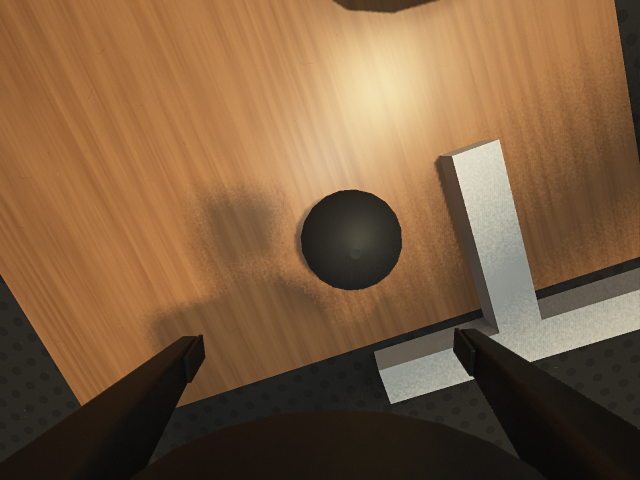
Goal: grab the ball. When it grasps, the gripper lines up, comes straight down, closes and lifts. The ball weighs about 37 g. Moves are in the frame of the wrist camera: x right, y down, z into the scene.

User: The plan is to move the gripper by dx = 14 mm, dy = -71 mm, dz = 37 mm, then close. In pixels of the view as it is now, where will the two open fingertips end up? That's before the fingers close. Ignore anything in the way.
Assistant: (262, 165) and (454, 159)

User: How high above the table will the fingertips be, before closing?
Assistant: 29 mm

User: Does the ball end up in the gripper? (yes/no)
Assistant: no
